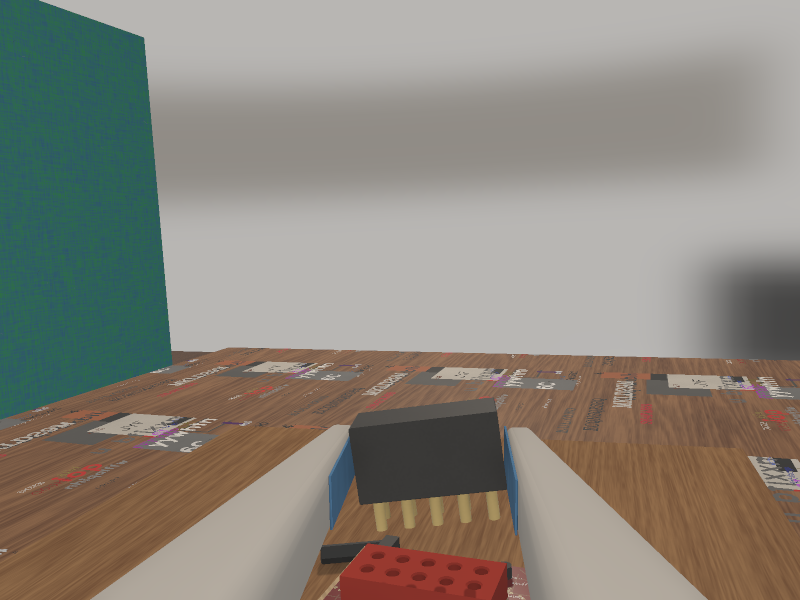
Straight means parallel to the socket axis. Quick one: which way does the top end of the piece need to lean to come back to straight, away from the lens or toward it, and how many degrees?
Toward the lens, 2°
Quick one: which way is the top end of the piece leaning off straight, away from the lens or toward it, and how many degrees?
Away from the lens, 2°
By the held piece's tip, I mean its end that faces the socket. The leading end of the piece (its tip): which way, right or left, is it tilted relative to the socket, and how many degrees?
Right, 5°
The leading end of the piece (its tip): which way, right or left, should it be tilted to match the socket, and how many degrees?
Left, 5°
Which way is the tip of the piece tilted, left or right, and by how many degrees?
Right, 5 degrees
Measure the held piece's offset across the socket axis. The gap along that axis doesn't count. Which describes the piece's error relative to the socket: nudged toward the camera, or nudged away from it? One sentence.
It's nudged away from the camera.
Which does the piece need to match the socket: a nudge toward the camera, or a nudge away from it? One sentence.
It needs a nudge toward the camera.
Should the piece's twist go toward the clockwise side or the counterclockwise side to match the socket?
clockwise
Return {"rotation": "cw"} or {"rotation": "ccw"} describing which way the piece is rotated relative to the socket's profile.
{"rotation": "ccw"}
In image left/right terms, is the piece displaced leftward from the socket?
No
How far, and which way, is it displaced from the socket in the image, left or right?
4.9 mm right
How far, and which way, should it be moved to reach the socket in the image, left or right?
4.9 mm left
